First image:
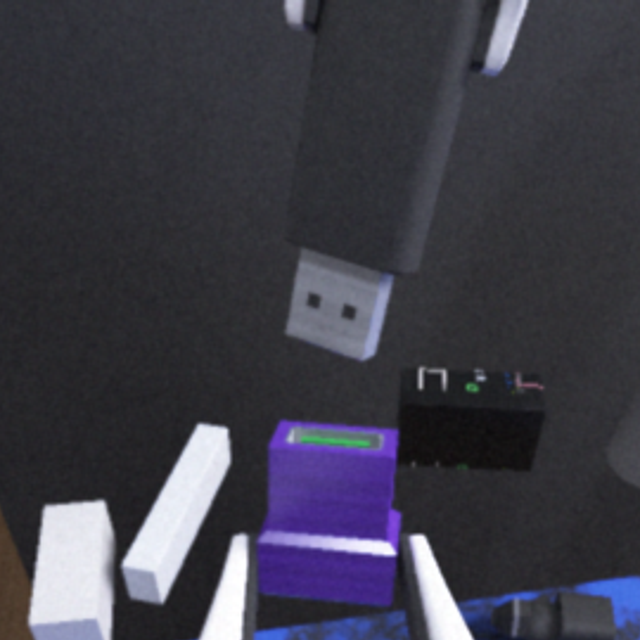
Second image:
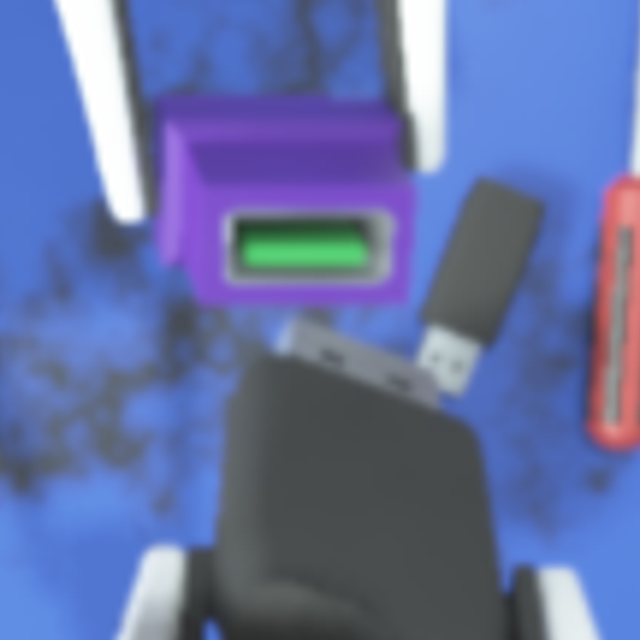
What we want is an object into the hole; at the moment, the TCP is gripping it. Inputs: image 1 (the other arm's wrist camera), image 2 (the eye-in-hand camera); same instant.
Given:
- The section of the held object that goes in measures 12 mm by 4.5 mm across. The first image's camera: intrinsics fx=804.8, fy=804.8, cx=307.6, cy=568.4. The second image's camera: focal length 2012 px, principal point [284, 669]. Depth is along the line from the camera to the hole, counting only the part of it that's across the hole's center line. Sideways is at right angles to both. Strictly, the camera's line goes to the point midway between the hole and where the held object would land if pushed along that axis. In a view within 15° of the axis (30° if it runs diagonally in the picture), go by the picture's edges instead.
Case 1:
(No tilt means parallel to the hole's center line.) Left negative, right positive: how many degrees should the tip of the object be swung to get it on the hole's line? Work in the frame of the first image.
10°
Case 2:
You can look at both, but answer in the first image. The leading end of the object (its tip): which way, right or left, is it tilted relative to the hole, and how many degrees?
Left, 10°
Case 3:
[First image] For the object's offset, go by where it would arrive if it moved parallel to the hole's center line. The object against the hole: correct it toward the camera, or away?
toward the camera
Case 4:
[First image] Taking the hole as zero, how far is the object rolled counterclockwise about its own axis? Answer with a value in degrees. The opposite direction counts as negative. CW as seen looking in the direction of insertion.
-19
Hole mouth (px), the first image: [335, 438]
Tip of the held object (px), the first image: [329, 345]
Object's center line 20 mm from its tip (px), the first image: [363, 189]
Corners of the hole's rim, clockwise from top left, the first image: [293, 427], [381, 434], [378, 449], [287, 441]
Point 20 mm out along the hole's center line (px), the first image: [341, 290]
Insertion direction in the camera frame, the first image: [-0.02, 0.84, 0.53]
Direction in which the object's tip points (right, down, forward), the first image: [-0.19, 0.82, 0.53]
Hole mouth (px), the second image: [308, 247]
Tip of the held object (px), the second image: [353, 367]
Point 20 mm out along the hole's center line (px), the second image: [354, 336]
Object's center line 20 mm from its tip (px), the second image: [356, 479]
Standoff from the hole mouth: 11 mm
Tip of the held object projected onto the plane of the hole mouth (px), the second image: [327, 316]
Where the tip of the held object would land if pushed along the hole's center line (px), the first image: [326, 421]
